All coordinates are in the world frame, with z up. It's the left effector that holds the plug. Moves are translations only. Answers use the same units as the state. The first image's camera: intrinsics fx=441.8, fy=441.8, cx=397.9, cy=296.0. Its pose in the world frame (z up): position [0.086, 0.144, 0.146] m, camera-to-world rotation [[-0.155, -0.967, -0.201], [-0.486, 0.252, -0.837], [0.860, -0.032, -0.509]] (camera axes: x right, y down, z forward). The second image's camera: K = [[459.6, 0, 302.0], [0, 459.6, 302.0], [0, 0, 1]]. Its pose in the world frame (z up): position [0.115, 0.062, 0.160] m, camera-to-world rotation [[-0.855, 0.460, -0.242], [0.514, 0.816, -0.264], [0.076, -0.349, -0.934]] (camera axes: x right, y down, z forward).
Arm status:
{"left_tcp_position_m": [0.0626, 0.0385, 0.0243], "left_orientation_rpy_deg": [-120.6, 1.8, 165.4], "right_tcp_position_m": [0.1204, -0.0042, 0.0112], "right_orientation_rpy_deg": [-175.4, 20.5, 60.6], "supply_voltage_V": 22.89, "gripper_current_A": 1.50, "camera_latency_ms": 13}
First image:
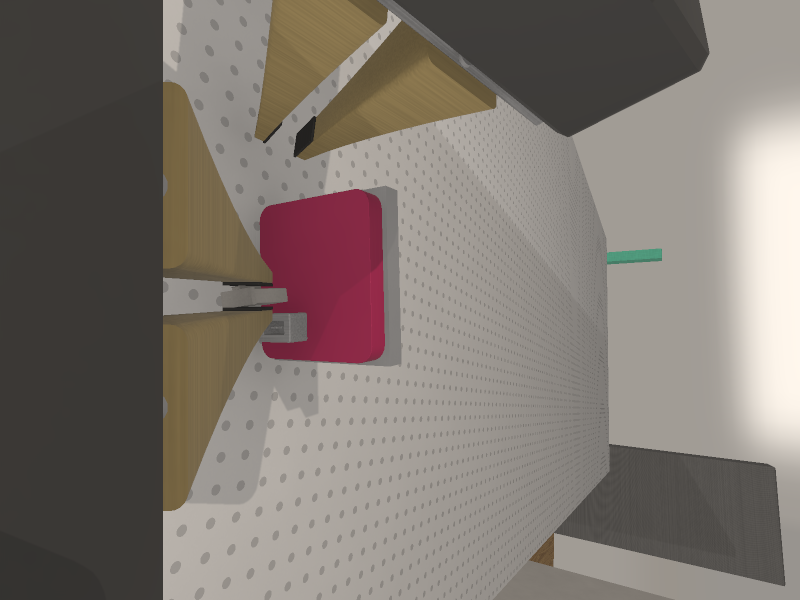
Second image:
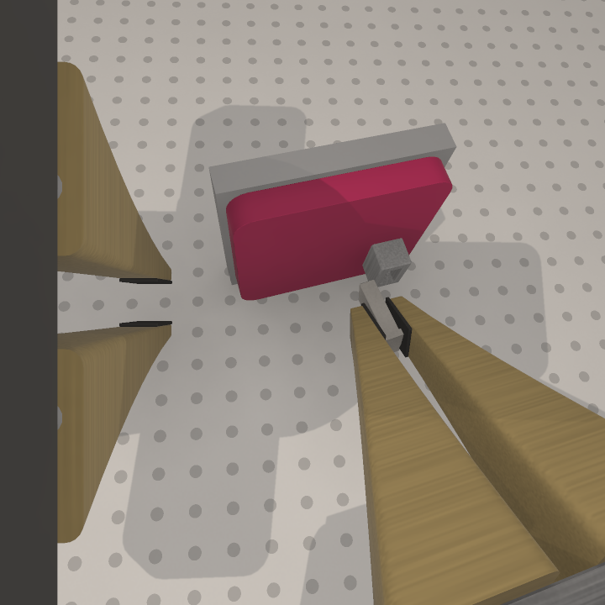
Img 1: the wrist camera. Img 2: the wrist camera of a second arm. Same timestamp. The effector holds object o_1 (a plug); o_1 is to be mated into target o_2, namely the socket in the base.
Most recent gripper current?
1.50 A
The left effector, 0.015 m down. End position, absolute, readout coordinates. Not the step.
[0.0626, 0.0385, 0.0093]
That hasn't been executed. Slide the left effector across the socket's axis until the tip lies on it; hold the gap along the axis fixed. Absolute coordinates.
[0.0512, 0.0415, 0.0186]
